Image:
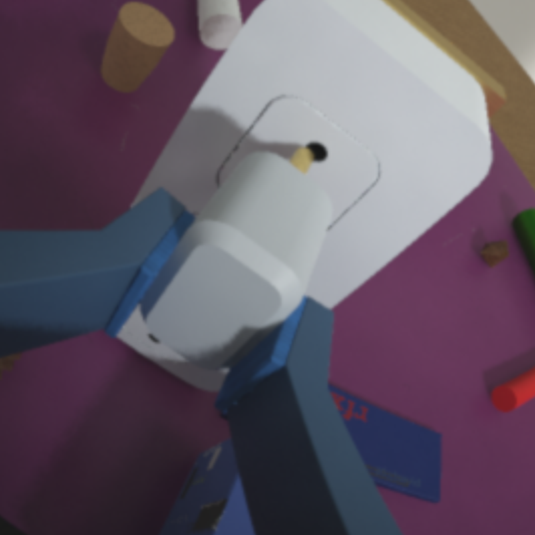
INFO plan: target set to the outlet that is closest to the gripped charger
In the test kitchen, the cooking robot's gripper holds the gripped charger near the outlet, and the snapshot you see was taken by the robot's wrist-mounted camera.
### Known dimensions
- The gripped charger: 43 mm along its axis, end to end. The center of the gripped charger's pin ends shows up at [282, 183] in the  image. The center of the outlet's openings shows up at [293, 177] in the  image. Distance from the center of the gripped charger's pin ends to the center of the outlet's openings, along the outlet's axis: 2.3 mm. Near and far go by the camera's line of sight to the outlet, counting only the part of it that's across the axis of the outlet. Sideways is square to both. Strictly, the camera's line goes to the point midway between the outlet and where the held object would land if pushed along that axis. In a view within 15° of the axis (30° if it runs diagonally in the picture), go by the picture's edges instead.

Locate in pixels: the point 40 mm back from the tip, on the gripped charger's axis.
[213, 303]
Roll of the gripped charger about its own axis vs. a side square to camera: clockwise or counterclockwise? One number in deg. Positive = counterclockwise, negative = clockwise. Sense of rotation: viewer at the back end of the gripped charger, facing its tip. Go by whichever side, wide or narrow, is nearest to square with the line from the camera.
-6.7
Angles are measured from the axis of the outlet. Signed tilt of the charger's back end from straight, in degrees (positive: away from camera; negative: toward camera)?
-4.5°
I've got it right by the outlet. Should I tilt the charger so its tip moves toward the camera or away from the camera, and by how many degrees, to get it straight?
Tip toward the camera, 4.5°
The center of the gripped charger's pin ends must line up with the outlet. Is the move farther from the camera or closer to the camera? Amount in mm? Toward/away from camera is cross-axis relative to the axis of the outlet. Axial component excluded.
closer, 1.1 mm
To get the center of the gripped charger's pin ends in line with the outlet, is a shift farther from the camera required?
no
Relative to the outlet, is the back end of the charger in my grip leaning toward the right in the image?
No
